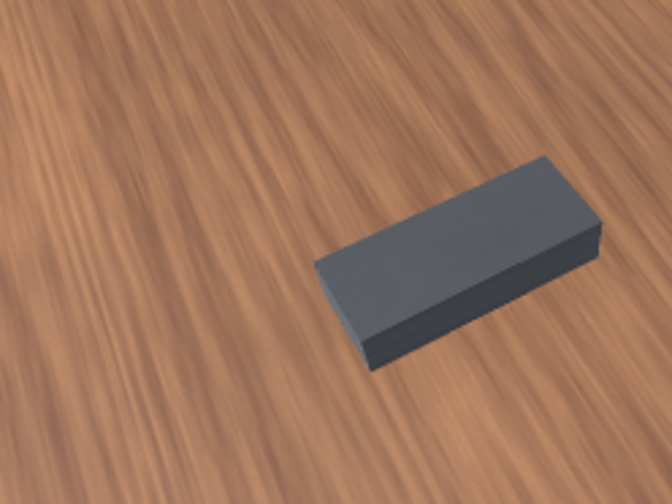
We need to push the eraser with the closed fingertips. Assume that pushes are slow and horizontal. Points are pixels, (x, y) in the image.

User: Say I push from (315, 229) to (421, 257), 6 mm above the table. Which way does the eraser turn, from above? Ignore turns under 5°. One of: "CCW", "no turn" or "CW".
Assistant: CCW
